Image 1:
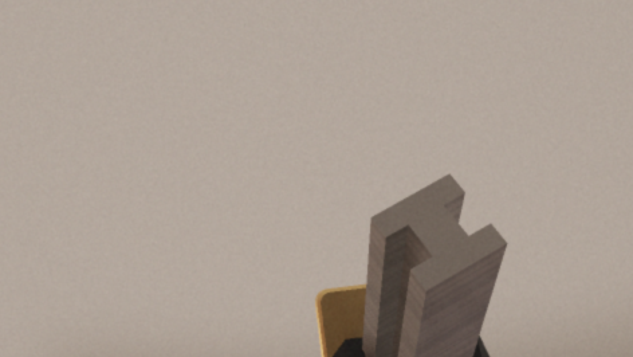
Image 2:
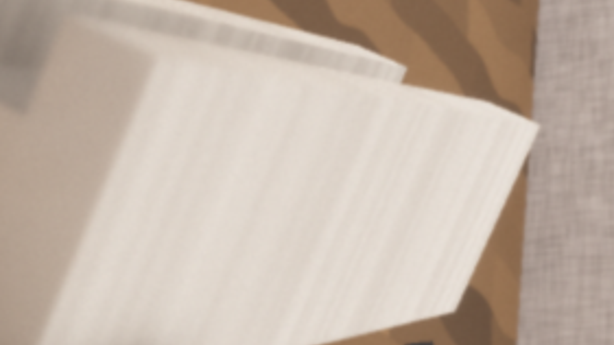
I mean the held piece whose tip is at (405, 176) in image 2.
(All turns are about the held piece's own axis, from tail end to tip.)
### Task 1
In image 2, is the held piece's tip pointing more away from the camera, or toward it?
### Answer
Away
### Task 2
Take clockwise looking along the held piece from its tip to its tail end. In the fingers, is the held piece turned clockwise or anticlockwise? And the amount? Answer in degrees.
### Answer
Anticlockwise, 25°
